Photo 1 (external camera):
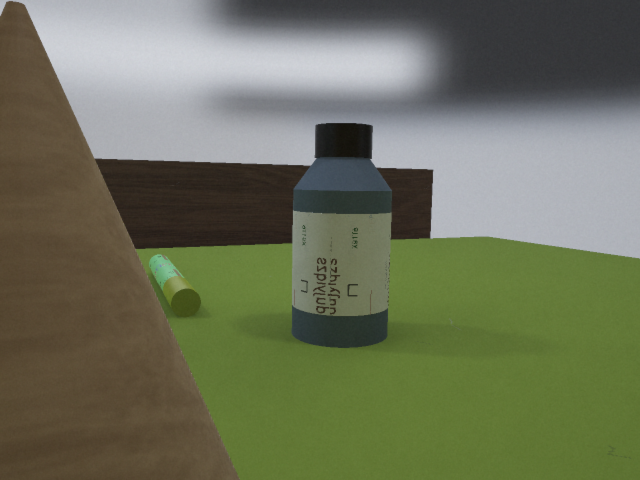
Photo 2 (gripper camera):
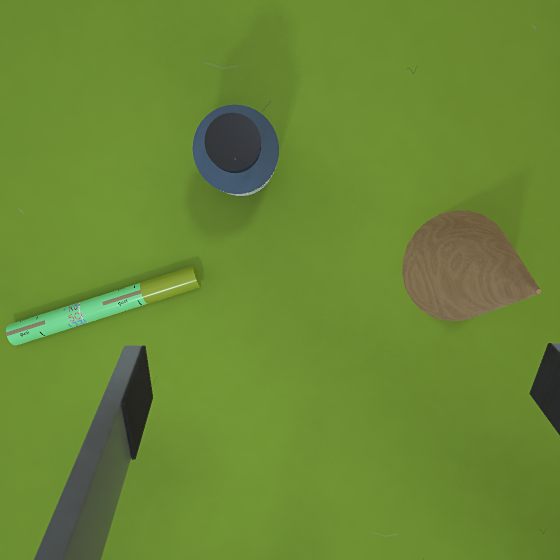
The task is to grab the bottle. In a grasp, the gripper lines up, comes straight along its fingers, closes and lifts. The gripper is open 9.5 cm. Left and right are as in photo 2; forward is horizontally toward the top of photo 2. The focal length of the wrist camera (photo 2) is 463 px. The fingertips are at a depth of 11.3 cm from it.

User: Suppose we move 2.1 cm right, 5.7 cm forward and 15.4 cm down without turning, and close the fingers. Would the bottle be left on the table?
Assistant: Yes

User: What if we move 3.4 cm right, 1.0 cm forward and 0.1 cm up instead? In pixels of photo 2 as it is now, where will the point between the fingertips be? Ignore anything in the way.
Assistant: (490, 330)
